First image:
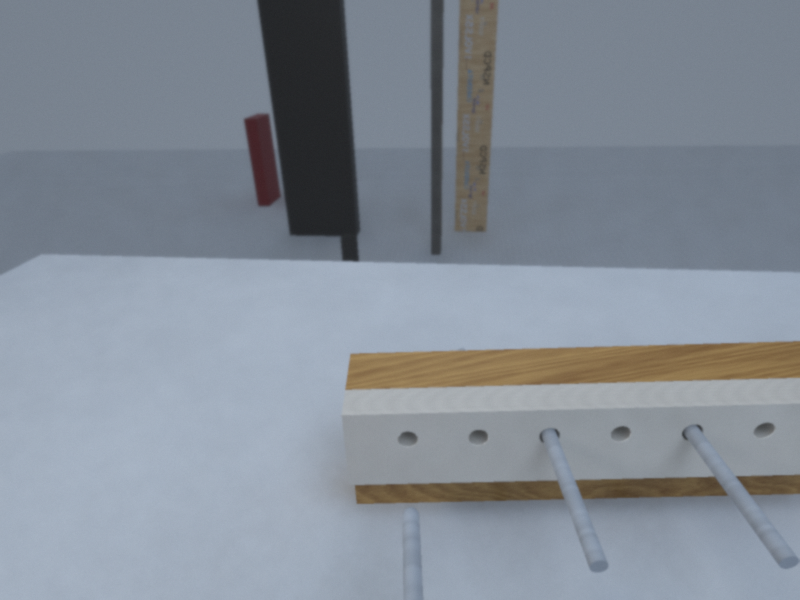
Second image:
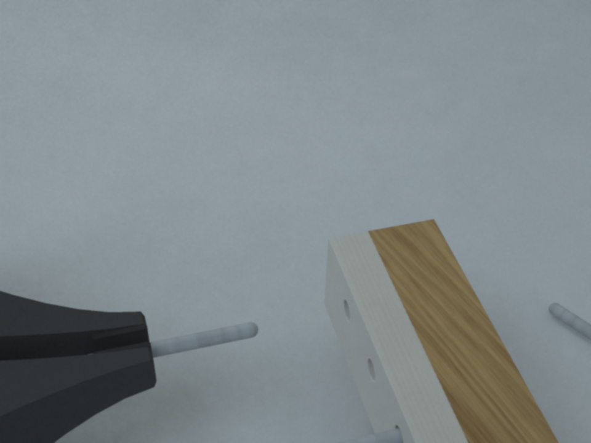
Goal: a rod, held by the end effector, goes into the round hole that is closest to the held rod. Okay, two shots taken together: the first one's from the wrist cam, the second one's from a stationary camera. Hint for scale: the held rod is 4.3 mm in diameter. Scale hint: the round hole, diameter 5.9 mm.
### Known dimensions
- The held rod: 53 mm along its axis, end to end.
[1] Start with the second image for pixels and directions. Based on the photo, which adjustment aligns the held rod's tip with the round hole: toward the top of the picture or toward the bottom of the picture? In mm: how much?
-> 0.1 mm up

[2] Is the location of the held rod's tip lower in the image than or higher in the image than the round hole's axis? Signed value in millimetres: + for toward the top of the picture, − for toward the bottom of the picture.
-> -0.1

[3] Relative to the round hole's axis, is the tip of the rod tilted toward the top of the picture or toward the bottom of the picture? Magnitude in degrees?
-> 0 degrees

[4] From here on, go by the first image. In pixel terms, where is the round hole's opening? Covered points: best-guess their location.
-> (407, 439)

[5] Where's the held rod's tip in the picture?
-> (410, 509)

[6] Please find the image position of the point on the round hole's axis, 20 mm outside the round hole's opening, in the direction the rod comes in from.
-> (409, 493)

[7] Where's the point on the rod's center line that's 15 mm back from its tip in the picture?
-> (412, 563)

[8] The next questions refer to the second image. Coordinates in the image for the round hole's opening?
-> (346, 310)

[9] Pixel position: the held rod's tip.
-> (258, 328)

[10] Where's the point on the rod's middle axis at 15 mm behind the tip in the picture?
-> (203, 339)

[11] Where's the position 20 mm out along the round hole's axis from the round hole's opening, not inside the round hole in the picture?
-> (276, 324)

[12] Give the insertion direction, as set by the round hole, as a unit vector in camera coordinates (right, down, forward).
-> [0.96, -0.17, 0.20]

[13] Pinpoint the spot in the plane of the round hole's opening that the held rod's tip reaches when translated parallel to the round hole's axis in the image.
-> (346, 310)

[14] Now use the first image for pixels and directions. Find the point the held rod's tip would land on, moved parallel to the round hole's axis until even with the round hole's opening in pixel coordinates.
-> (408, 439)
